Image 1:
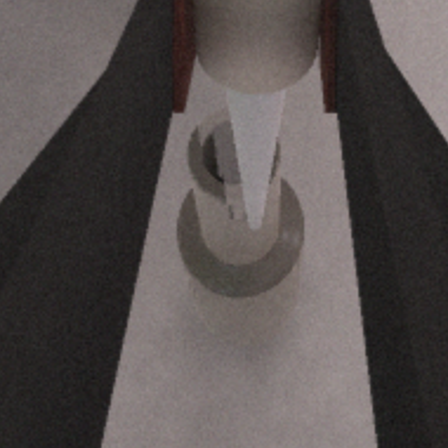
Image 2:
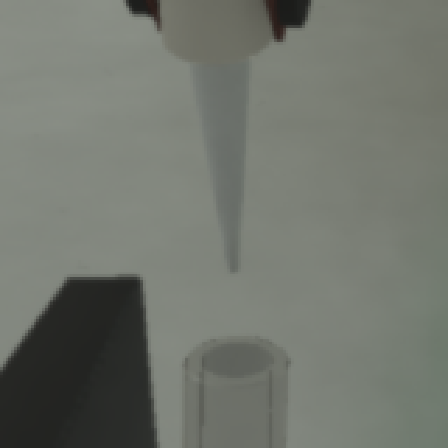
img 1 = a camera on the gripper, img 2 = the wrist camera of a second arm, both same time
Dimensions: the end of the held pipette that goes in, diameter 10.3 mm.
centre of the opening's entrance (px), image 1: [234, 152]
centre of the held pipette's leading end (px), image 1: [254, 224]
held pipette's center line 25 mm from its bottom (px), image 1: [255, 134]
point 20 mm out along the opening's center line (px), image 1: [230, 112]
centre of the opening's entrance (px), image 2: [237, 359]
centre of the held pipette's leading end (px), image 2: [233, 269]
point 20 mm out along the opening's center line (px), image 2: [239, 246]
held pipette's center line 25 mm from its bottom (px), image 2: [225, 149]
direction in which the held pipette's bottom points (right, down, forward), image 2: [-0.05, 0.87, 0.50]
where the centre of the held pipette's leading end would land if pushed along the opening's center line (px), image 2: [232, 316]
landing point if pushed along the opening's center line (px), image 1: [255, 238]
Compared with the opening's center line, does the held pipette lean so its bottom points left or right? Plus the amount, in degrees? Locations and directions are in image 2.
3.8° right
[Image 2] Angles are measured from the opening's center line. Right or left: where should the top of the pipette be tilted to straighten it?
right
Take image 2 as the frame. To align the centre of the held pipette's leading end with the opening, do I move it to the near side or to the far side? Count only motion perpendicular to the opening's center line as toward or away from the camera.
near side
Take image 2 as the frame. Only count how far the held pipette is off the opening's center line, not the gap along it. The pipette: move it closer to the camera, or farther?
Closer
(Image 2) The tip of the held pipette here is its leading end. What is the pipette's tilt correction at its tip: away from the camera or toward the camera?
The tip needs 14.4° toward the camera.
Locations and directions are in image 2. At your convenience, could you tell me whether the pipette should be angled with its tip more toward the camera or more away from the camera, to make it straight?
Toward
